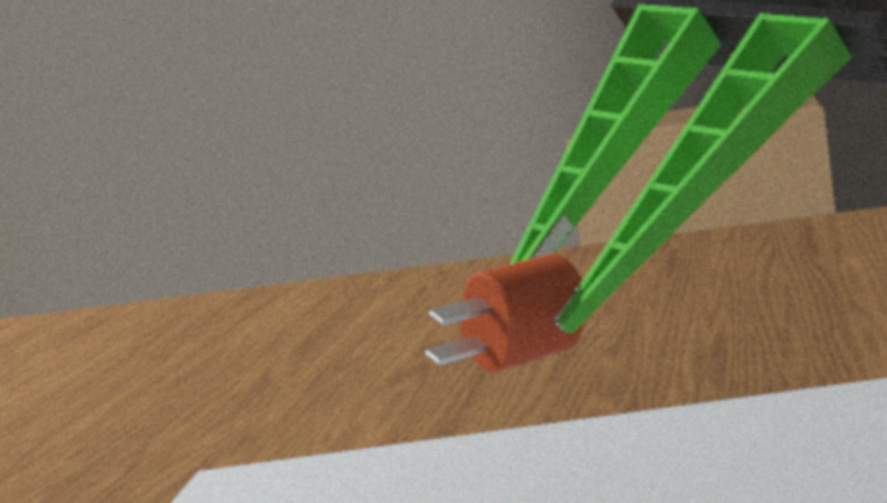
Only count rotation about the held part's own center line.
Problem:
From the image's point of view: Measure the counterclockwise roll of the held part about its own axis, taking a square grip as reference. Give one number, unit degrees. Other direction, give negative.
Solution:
-16
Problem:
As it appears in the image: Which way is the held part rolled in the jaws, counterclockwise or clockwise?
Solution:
Clockwise
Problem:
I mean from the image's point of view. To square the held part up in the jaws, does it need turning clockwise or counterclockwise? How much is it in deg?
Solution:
Counterclockwise, 16 degrees
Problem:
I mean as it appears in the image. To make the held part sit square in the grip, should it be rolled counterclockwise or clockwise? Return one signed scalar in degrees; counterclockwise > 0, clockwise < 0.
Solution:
+16
